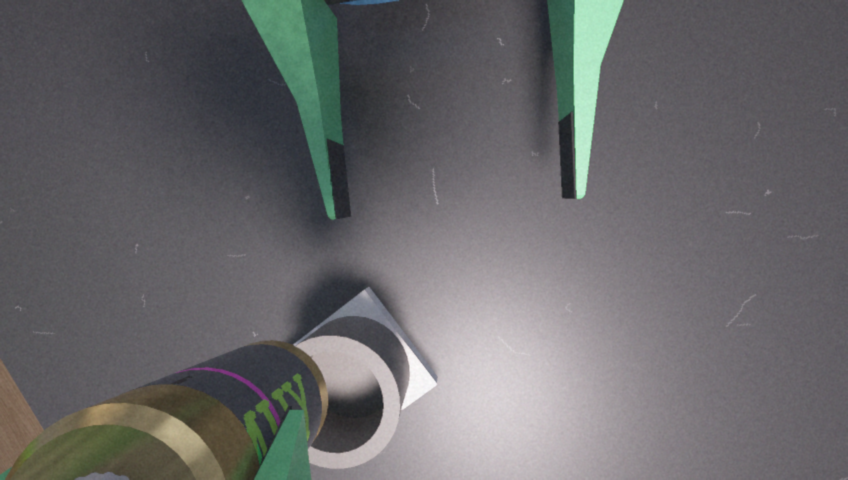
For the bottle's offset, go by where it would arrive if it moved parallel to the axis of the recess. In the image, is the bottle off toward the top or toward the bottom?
Top
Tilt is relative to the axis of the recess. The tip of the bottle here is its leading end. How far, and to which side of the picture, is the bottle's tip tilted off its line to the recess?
5° to the left
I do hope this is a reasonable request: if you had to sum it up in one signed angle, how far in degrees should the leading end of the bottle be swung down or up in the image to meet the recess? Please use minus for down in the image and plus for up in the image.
+8°
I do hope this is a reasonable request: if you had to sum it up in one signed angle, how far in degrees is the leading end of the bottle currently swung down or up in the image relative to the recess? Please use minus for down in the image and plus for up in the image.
-8°
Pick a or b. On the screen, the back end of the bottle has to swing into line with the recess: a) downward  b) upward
a
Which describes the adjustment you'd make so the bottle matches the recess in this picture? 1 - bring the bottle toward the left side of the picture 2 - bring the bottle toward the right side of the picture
2
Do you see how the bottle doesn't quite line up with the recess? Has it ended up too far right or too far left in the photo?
It's ended up too far left.
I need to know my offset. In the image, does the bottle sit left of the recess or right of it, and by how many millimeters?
Left of it, 2 mm
